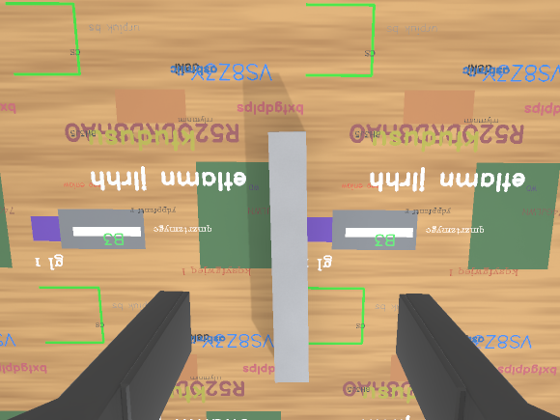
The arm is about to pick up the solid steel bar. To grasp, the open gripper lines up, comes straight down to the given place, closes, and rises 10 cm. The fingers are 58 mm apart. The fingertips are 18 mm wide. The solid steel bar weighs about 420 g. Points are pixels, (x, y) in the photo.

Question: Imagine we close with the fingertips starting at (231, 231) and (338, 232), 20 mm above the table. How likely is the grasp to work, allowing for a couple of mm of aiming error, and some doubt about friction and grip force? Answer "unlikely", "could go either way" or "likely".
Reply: could go either way
